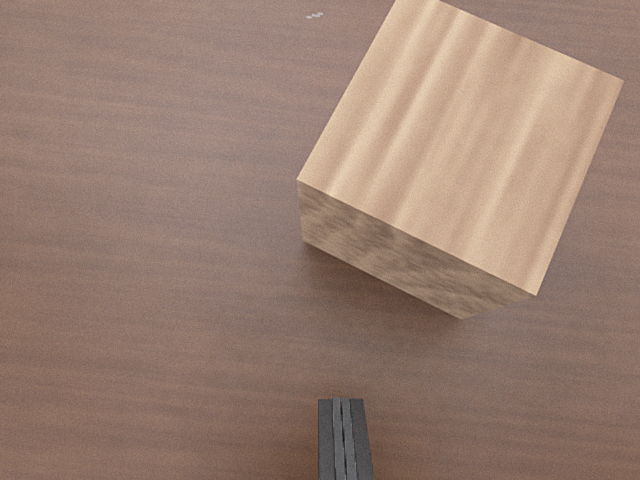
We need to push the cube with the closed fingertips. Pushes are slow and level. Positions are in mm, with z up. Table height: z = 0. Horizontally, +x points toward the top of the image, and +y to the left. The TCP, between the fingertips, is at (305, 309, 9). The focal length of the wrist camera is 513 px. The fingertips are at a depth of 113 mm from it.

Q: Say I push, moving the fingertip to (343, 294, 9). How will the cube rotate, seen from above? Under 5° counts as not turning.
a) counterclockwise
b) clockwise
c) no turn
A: c
